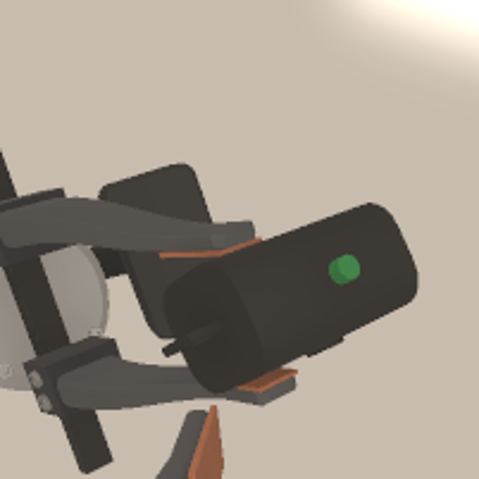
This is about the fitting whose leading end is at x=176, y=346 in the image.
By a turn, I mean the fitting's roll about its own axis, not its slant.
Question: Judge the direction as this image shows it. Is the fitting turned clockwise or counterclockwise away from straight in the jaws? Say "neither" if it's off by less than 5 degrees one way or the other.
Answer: counterclockwise
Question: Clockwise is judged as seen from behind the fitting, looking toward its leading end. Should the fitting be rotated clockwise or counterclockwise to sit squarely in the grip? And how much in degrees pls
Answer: counterclockwise, 18 degrees
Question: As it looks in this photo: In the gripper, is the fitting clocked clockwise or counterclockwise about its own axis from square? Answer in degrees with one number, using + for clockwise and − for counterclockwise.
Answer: -18
